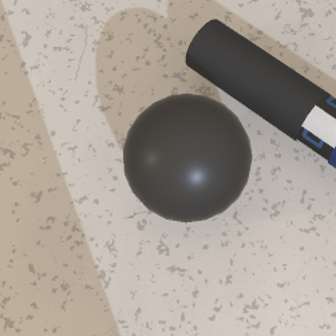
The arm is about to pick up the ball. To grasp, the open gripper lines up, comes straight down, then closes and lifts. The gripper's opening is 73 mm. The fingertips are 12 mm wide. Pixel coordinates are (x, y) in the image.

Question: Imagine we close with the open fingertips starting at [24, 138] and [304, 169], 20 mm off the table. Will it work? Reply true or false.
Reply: true
